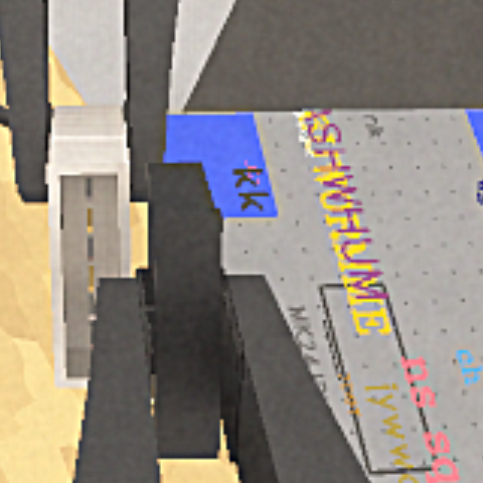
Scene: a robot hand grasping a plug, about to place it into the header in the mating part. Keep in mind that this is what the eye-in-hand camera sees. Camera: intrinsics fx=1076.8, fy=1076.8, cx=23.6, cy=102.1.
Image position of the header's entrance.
(90, 279)

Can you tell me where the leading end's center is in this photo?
(174, 265)

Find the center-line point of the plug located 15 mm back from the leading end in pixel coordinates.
(184, 322)

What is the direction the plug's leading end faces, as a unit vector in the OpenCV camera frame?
[0.05, -0.29, 0.96]

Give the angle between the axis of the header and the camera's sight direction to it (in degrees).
26°

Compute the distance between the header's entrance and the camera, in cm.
14.0 cm

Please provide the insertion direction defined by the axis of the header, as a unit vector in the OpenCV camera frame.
[0.05, -0.29, 0.96]

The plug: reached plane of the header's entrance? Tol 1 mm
Yes

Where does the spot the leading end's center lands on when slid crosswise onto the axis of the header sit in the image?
(90, 279)

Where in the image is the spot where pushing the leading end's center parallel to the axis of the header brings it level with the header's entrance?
(174, 265)

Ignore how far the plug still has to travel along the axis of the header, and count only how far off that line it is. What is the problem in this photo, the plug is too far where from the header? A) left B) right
B

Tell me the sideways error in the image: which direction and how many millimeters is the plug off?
Right, 11 mm

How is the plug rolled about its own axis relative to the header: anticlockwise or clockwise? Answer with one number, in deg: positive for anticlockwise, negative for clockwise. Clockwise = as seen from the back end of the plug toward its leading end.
0

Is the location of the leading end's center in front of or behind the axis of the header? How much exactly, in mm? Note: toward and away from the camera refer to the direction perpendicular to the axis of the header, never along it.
In front, 1 mm

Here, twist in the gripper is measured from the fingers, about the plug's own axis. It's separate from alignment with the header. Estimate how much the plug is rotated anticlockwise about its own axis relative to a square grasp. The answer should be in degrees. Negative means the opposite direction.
0
